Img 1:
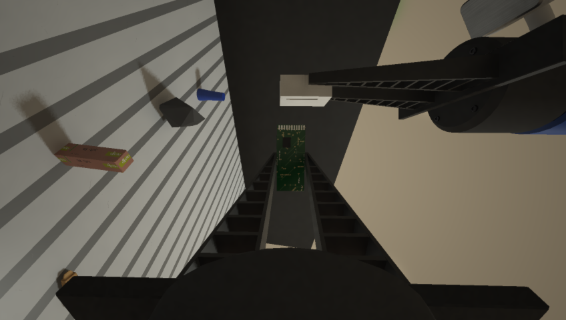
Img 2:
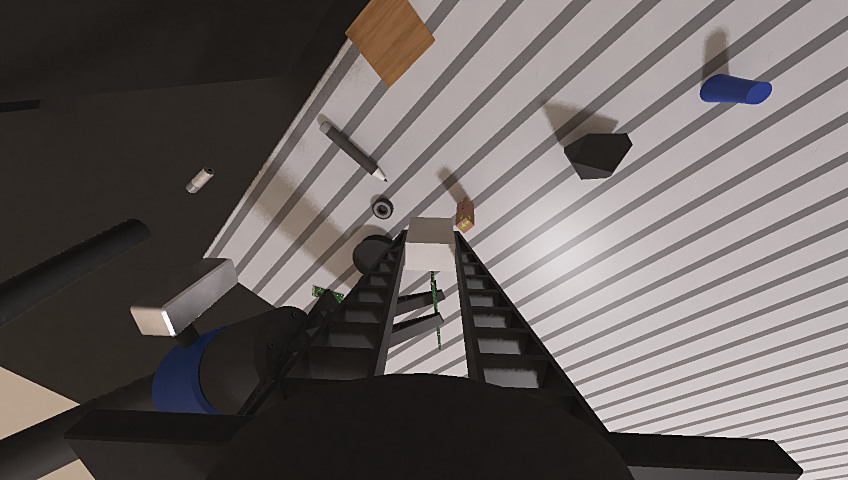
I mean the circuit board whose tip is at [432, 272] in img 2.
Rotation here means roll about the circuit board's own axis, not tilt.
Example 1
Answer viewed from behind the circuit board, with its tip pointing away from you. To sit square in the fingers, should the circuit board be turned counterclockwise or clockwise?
counterclockwise
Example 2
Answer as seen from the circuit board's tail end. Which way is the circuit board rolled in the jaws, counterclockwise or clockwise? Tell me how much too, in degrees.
clockwise, 6 deg
